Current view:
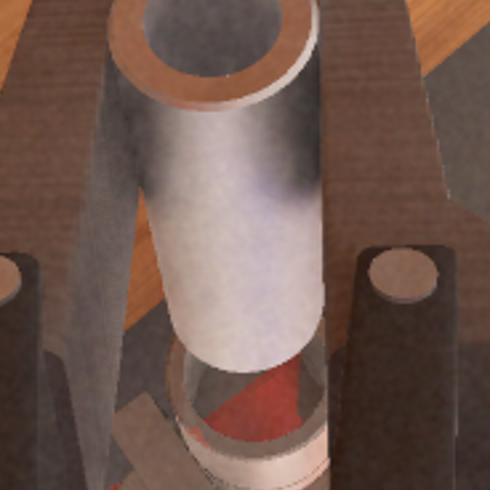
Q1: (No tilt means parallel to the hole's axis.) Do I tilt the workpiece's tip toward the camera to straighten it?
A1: No.
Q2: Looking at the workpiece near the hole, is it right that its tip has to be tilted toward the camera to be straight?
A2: No
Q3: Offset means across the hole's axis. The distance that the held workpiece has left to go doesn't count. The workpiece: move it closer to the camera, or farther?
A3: Closer
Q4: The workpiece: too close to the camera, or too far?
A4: Too far
